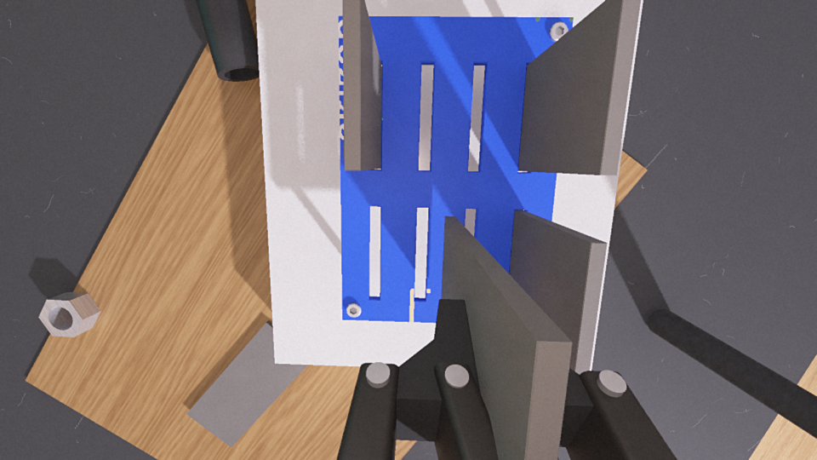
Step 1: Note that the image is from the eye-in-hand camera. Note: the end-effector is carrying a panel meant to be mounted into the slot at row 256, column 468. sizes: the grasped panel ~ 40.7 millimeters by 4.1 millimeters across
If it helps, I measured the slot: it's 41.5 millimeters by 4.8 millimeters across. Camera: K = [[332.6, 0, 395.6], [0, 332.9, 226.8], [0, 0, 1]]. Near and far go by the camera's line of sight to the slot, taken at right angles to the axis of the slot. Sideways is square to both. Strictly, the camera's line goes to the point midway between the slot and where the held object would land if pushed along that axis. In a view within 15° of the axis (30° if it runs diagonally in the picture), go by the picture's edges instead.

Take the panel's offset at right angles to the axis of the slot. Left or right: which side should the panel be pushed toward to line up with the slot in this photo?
right

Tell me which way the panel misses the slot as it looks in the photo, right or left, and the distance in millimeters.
Left, 9.6 millimeters

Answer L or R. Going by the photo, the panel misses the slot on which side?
L
